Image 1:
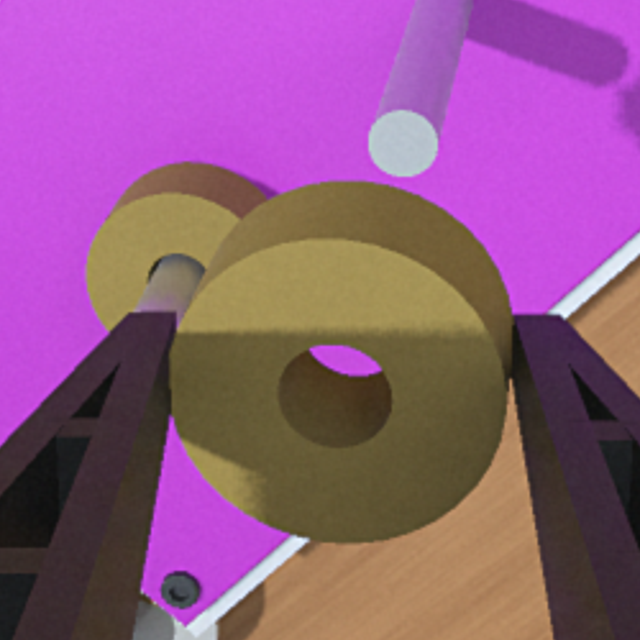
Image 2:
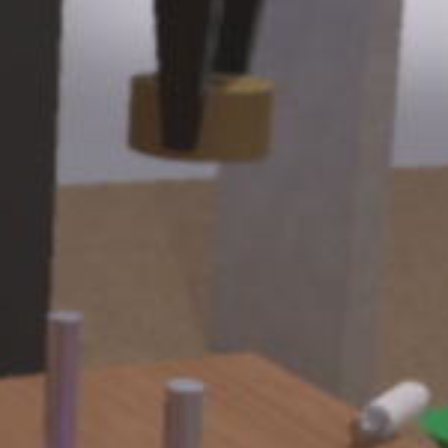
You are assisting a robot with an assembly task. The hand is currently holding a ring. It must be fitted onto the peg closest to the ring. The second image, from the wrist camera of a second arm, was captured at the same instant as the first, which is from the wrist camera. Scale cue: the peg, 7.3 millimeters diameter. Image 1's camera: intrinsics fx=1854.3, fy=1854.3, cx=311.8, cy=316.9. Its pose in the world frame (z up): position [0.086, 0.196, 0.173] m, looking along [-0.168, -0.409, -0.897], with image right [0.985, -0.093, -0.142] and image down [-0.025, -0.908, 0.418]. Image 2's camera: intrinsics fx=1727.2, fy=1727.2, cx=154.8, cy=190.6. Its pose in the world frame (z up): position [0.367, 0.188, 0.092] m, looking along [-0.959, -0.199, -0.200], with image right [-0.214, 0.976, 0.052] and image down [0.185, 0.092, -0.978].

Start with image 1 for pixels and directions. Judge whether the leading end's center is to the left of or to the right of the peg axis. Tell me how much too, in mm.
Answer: 0.5 mm right
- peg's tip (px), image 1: (402, 143)
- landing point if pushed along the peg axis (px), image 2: (184, 386)
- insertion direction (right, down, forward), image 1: [0.14, -0.42, 0.90]
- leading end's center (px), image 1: (354, 327)
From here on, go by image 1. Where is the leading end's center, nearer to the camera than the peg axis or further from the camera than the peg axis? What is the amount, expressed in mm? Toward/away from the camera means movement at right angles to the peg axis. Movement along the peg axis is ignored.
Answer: 0.1 mm nearer
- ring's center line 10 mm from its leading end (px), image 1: (339, 382)
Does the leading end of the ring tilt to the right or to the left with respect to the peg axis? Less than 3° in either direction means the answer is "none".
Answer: none
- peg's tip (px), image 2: (185, 385)
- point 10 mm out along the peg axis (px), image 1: (392, 177)
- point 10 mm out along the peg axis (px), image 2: (188, 333)
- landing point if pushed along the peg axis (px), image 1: (407, 144)
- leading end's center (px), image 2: (198, 150)
